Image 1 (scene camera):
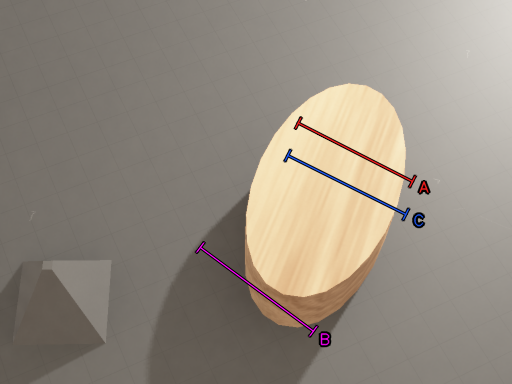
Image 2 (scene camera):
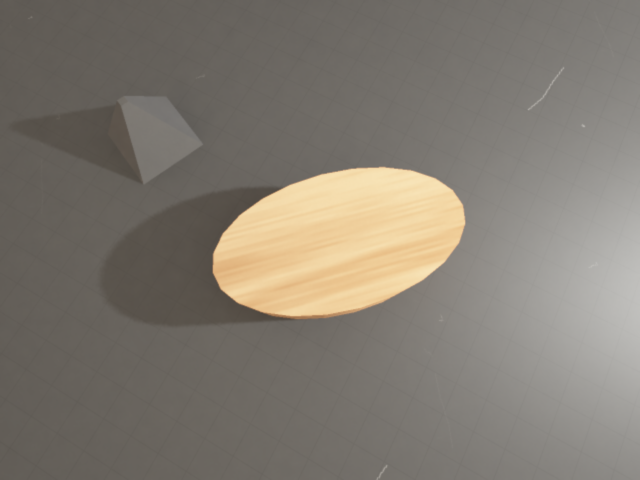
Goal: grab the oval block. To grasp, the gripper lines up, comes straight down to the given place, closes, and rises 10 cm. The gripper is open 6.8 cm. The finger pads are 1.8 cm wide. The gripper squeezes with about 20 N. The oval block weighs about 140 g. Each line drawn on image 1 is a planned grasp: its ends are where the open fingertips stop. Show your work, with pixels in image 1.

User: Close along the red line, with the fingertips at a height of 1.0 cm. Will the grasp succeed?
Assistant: Open fingertips: [298, 123] and [412, 181]
Way in: clear.
The fingers overlap it by 2.5 cm from their tips.
Width at the pads: 5.9 cm
Once gripped, the pads press on it about 20° from head-on.
Weight: about 140 g
Center of mass: [324, 200], 3.9 cm horizontally from the middle of where it's gripped
The pads can hold that.
Answer: Yes.
